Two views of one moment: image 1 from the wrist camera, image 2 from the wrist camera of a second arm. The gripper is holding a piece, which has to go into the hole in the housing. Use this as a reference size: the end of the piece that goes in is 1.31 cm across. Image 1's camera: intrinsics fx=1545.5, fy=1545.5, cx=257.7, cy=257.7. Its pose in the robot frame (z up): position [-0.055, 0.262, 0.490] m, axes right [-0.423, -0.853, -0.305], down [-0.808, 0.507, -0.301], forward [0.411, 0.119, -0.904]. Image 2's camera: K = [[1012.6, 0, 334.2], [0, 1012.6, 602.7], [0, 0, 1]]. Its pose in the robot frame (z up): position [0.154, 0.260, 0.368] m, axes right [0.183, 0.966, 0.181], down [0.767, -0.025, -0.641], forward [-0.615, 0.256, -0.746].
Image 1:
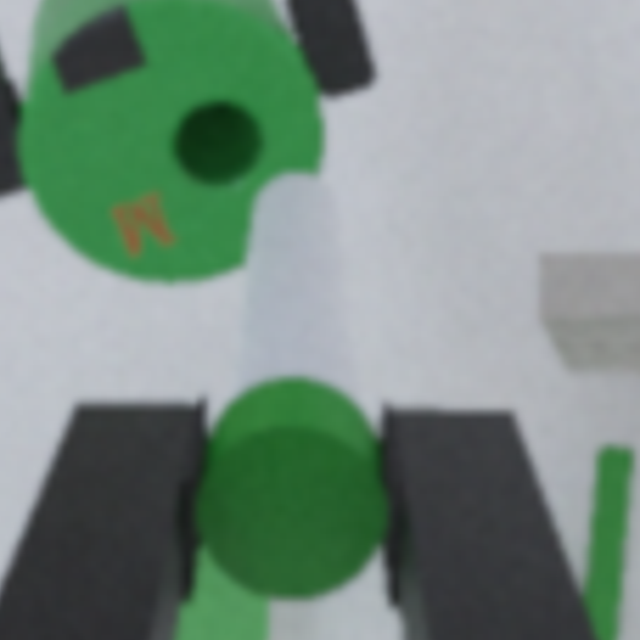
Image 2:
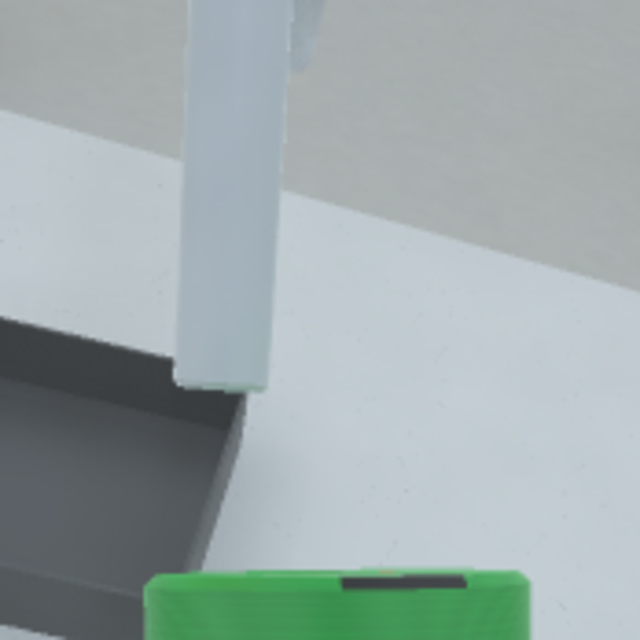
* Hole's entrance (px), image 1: [218, 146]
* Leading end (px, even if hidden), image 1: [297, 214]
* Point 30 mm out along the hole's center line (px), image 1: [235, 212]
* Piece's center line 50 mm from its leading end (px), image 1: [295, 311]
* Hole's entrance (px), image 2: [285, 573]
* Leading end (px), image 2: [221, 389]
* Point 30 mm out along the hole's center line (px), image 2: [282, 345]
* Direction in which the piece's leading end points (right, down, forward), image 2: [-0.08, 0.97, 0.23]
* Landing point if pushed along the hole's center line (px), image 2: [224, 573]
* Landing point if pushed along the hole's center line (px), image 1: [278, 158]
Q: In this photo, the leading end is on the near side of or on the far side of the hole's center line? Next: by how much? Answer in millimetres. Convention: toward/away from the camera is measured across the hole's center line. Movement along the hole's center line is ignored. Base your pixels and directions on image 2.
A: Far side, 5.8 mm
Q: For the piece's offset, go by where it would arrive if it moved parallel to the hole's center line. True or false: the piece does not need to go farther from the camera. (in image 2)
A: True
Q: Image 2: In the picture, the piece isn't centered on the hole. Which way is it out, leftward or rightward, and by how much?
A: Leftward, 8.3 mm
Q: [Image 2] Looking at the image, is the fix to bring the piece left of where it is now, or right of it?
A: The fix is to bring it right.
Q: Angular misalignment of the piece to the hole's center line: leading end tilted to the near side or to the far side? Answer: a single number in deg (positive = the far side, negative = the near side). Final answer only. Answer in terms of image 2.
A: +10
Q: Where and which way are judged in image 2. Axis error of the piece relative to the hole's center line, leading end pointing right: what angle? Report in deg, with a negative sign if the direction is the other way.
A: -4
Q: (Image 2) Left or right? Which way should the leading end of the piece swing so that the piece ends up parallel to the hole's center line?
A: Right
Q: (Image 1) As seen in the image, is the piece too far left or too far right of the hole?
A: Too far right
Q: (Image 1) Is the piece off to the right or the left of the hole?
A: It's off to the right.
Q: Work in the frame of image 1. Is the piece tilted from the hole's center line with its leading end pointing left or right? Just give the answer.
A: Right
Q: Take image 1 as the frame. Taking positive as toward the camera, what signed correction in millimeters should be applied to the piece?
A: +5.1 mm
